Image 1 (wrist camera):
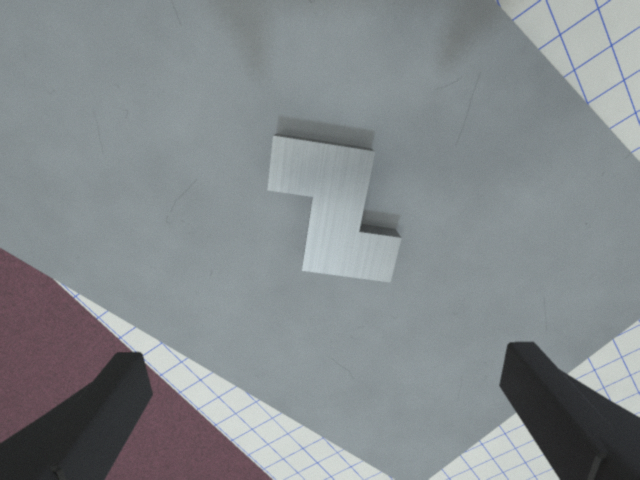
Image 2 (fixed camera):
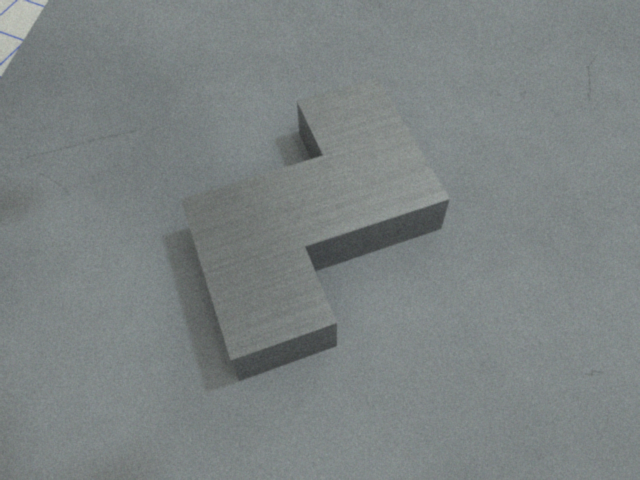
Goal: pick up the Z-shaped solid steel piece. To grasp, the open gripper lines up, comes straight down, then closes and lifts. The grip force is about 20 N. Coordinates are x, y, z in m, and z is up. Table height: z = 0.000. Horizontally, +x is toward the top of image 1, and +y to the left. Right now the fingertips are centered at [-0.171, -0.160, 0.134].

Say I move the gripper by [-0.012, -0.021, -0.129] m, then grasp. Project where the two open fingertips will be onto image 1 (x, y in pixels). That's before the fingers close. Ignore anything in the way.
[286, 233] and [425, 229]

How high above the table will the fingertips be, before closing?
0.005 m

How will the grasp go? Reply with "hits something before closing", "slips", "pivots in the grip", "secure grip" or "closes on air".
secure grip

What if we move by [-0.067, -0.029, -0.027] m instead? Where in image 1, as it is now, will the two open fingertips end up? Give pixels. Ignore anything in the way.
[289, 464] and [510, 459]

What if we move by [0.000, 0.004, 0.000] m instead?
[134, 373] and [486, 364]

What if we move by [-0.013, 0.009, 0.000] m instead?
[123, 416] and [456, 408]

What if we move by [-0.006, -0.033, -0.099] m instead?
[304, 242] and [467, 238]
